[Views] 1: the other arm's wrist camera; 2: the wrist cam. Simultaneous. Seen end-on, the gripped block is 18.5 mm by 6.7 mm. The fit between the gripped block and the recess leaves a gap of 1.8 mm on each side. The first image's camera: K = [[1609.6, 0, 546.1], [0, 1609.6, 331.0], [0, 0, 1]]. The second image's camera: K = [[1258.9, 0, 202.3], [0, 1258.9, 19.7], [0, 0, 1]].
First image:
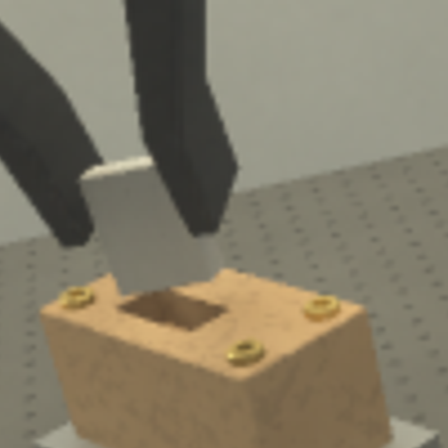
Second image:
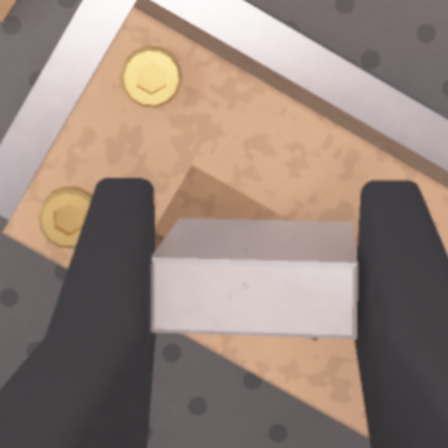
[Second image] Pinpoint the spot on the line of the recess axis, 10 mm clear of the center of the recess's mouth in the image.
(260, 279)
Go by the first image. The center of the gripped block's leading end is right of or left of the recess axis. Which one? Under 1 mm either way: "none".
right
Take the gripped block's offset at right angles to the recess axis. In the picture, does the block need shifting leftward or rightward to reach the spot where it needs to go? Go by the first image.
It needs shifting leftward.
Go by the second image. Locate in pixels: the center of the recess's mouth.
(254, 253)
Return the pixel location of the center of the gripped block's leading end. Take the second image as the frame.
(265, 250)
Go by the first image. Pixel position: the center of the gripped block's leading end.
(173, 283)
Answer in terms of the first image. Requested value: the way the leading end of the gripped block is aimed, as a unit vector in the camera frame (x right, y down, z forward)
[0.23, 0.90, 0.36]
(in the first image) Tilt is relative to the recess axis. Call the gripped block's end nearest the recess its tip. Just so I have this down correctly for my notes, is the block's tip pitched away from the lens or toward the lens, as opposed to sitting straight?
Toward
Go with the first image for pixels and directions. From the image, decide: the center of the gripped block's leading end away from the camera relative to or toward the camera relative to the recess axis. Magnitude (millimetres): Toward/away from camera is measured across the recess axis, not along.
away, 0.9 mm
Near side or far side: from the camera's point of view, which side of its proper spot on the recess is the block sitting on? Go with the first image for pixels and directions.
Far side
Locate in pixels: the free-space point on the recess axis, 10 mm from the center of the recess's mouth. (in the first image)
(159, 259)
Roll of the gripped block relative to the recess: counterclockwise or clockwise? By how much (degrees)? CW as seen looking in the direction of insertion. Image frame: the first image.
counterclockwise, 30.0°
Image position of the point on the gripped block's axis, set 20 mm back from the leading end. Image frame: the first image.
(137, 180)
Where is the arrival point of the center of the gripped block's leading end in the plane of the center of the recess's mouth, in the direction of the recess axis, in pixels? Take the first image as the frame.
(179, 305)
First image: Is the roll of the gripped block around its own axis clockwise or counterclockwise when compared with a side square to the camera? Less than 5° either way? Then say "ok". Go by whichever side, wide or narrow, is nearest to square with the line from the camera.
clockwise
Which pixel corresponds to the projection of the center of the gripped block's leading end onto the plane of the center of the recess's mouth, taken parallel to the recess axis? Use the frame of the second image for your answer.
(262, 240)
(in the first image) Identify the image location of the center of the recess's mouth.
(171, 309)
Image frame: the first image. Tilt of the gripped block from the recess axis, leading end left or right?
right
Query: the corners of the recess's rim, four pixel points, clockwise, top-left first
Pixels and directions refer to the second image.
(191, 164), (363, 262), (316, 341), (144, 244)
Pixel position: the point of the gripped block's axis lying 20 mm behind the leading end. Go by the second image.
(254, 291)
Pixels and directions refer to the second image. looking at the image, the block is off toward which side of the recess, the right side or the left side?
the right side
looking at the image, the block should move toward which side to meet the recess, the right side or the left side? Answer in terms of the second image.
the left side
